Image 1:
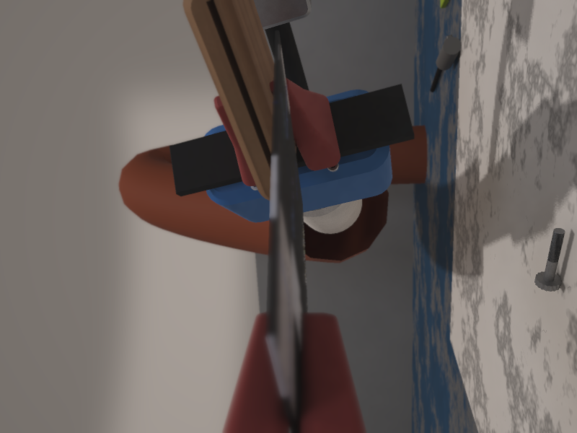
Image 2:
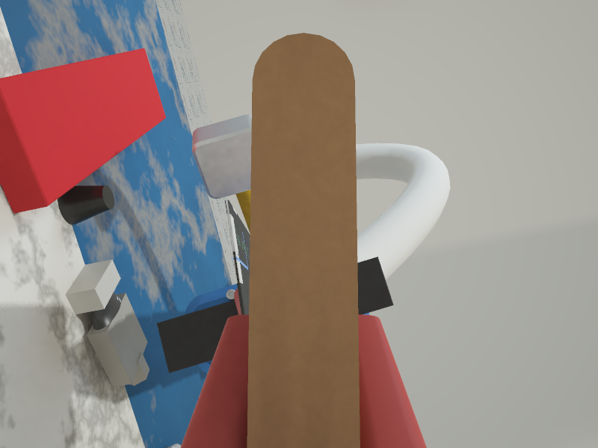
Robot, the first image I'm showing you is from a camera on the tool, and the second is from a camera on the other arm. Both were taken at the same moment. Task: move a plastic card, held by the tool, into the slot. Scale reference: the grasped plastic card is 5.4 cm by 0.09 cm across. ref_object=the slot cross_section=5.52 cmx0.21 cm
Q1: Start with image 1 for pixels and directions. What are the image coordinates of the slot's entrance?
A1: (245,94)
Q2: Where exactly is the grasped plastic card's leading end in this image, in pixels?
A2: (290,128)
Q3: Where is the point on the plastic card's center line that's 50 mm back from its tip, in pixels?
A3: (293,263)
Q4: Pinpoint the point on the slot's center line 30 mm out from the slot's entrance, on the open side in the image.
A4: (236,147)
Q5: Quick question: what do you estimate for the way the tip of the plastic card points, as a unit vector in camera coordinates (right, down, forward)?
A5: [-0.01, -0.66, 0.75]
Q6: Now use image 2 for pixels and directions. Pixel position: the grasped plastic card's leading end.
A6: (242,312)
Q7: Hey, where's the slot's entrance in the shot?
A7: (295,286)
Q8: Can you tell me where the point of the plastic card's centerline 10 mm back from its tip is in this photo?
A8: (247,313)
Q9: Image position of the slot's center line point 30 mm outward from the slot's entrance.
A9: (297,288)
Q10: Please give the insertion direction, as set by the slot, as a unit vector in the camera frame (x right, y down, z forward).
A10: [0.00, -0.14, -0.99]
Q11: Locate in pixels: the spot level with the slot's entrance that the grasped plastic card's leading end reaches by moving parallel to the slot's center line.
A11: (233,315)
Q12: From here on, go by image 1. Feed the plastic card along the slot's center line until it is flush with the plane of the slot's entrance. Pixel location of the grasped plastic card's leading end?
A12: (290,100)
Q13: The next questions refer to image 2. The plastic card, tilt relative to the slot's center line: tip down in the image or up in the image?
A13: Up
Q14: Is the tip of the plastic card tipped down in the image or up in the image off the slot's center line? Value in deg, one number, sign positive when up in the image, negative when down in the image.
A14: +3
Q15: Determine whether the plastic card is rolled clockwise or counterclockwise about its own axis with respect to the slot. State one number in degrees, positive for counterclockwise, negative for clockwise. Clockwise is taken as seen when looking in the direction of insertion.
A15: -10
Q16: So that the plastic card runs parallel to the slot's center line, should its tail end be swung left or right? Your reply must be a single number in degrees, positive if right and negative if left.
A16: 0
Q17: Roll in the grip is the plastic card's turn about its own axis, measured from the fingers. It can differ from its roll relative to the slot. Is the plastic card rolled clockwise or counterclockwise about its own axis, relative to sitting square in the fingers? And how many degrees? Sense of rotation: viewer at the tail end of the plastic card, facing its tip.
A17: Counterclockwise, 7°
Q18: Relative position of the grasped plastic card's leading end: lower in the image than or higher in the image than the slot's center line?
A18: Lower
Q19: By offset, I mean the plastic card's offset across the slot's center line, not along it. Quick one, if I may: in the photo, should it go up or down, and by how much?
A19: Up, 5.6 mm
